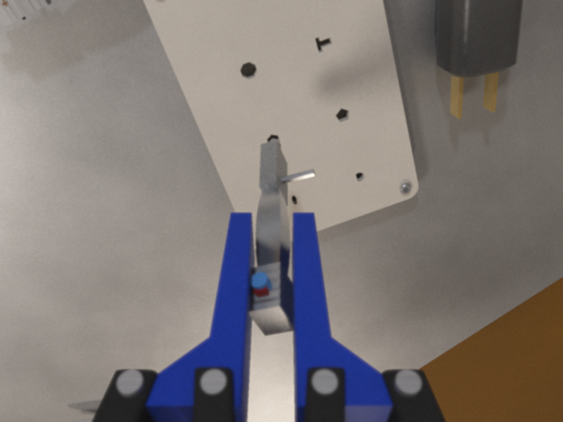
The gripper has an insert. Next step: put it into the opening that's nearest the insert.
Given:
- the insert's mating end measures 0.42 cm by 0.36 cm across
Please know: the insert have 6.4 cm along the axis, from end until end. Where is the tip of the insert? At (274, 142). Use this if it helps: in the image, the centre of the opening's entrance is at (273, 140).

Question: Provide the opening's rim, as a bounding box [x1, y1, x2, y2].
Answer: [267, 134, 279, 146]

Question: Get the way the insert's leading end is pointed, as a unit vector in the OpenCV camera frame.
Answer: [0.00, -0.73, 0.68]

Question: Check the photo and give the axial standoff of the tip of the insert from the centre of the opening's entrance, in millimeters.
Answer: 21.8

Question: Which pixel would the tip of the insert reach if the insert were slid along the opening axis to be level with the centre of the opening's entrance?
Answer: (265, 118)

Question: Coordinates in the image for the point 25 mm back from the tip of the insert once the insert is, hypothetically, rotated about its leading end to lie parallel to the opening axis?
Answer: (287, 178)

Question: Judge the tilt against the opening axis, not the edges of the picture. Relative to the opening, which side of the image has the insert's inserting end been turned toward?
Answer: Right

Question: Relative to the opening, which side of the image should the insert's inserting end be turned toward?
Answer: Left

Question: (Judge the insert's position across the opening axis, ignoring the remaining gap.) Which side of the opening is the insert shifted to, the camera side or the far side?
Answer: The camera side, 8.8 mm.

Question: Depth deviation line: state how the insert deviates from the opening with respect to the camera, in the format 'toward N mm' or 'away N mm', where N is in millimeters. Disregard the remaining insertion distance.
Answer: toward 8.8 mm

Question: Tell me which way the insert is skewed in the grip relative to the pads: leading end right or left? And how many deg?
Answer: 0°

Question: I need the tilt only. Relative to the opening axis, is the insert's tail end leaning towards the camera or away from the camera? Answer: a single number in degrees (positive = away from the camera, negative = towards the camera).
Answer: +13

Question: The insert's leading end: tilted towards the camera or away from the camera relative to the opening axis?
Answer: towards
